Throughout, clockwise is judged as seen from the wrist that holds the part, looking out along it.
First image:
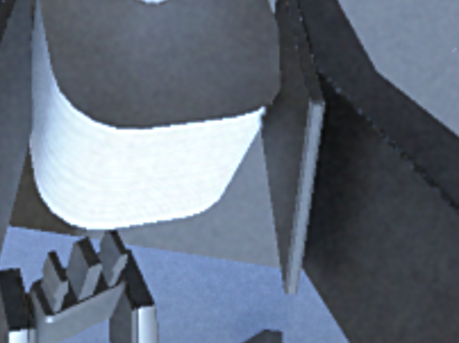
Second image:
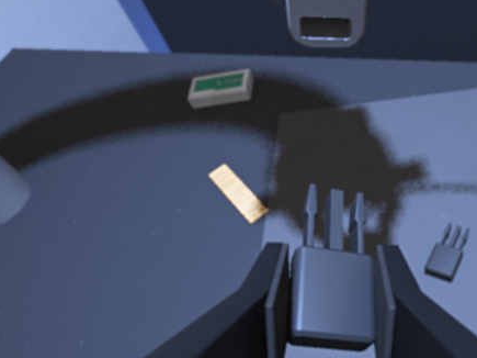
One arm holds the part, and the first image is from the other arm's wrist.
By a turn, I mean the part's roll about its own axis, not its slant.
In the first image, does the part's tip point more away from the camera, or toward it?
Toward
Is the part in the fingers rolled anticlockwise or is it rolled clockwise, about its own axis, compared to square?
Clockwise
